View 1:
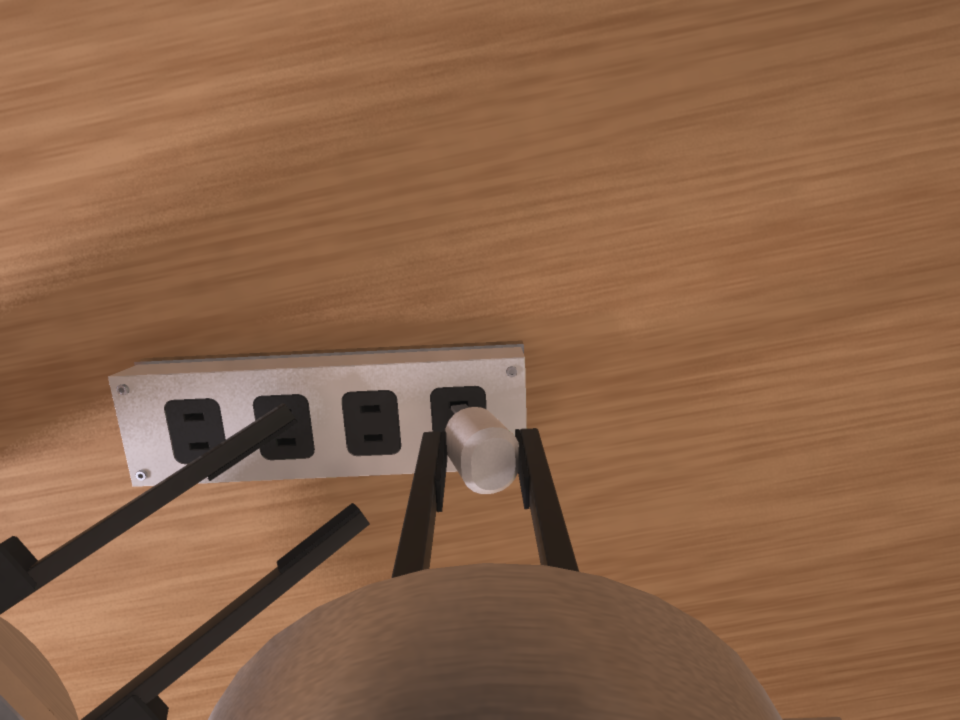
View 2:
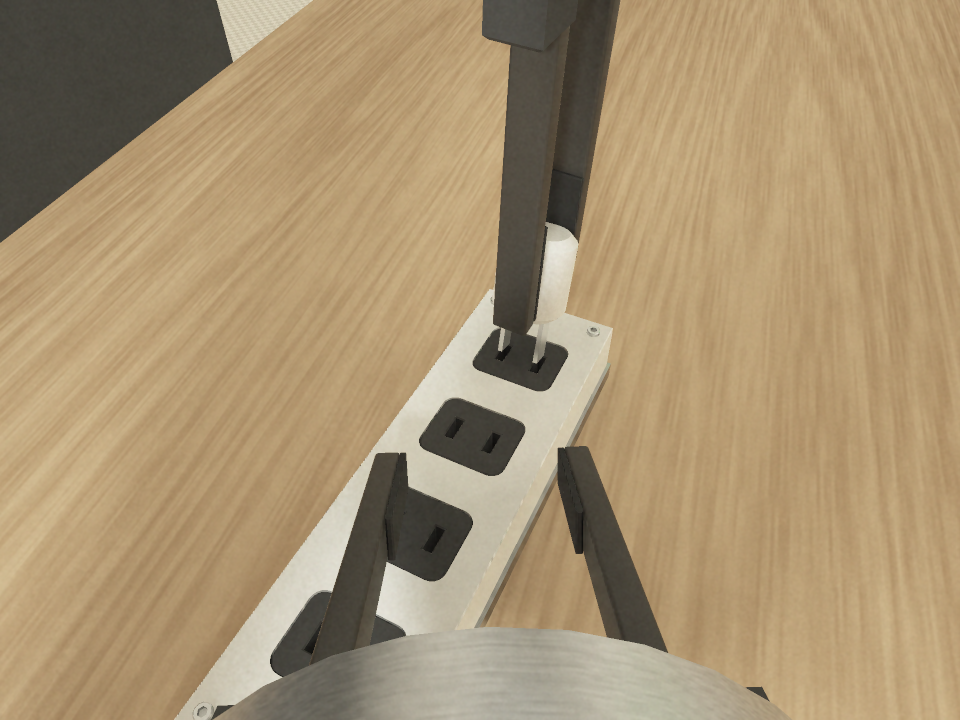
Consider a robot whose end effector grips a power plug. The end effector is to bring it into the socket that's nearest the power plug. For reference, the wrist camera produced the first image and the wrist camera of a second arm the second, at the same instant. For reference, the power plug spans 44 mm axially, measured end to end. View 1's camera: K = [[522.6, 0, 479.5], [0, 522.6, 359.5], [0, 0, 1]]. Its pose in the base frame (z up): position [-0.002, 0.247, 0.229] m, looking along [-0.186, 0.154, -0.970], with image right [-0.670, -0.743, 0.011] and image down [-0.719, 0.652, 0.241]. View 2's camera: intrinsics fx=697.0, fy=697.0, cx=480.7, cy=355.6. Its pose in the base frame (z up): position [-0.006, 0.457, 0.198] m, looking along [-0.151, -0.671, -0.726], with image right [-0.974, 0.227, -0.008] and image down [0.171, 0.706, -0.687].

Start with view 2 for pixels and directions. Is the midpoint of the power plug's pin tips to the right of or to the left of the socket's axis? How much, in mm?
0 mm
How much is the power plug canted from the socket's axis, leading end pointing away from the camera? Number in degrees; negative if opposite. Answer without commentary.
-16
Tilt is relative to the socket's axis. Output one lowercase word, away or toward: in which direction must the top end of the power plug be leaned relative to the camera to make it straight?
toward
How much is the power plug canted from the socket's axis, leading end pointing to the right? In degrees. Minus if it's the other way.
-6
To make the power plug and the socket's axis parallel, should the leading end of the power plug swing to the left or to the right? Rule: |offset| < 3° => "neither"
Right
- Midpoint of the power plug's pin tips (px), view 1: x=458, y=421
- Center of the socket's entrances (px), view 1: x=459, y=419
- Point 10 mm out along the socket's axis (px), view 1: x=458, y=428
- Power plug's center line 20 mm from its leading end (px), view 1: x=472, y=438
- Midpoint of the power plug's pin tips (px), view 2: x=520, y=353
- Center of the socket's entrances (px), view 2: x=520, y=357
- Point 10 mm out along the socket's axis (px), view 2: x=521, y=336
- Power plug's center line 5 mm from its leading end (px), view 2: x=522, y=341
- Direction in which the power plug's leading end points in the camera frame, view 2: [-0.11, 0.85, 0.52]
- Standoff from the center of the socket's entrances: 2 mm
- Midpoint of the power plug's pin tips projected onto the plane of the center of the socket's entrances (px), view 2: x=520, y=357
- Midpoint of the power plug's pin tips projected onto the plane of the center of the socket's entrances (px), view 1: x=459, y=419
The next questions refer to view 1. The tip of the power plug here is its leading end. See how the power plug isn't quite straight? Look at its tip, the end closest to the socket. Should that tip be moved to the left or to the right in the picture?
Right
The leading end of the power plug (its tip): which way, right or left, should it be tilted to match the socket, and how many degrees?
Right, 16°
